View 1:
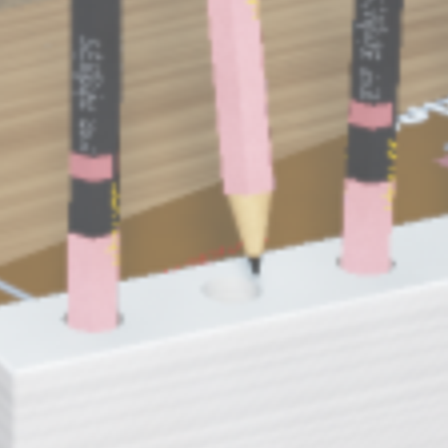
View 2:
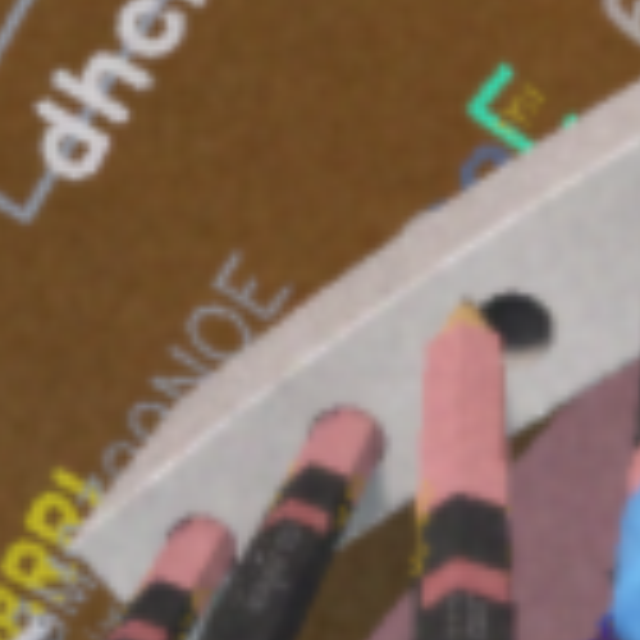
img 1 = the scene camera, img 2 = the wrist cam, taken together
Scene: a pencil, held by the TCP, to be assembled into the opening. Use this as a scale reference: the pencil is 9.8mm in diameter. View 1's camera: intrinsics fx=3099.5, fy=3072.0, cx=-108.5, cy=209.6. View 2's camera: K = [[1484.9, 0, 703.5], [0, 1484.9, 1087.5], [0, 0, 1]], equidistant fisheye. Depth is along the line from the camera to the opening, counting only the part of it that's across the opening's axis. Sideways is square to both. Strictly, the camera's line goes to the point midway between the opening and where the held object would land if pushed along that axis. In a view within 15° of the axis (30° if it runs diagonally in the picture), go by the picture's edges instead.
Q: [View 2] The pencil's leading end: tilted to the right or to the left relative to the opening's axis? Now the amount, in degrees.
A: 10° left

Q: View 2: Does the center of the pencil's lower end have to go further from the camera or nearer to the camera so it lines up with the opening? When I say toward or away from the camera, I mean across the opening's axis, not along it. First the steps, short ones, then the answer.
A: View 2: leading end at [466, 299], opening at [512, 331]
View 1: leading end at [256, 275], opening at [231, 290]
Let g be the gap along the axis, d the offset away from view 2's camera, and s the offset to the right in view 2
s ≈ -7.0 mm
In view 2 it looks -2.1 mm out along the axis: 0.33 g + 0.94 d + 0.05 s = -2.1
In view 1 it looks 2.9 mm out along the axis: 0.9 g + 0.39 d + 0.2 s = 2.9
Solving: g = 6.6 mm, d = -4.2 mm
So: Further

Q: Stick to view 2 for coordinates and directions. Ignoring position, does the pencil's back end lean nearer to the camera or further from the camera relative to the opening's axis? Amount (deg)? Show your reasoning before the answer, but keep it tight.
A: Leading end at [466, 299]
50 mm back along its center line: [464, 517]
If it were straight, that would be at [394, 454]
The difference has a component of 41.0 px further from the camera
At about 9.37 px/mm, that's 41.0 / 9.37 = 4.4 mm
Its back end leans asin(4.4 / 50) = 5° that way, so its leading end points nearer to the camera
So: 5° further

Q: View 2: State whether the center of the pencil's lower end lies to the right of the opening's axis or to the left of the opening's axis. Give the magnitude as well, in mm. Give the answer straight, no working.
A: 7.0 mm left
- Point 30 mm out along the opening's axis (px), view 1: [236, 137]
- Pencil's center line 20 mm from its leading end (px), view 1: [247, 166]
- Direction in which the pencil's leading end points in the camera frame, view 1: [0.11, 0.96, 0.25]
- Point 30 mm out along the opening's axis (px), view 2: [483, 414]
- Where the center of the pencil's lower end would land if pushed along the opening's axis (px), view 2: [473, 285]
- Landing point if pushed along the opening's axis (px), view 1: [255, 307]

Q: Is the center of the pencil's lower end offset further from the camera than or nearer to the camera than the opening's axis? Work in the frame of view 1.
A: Nearer
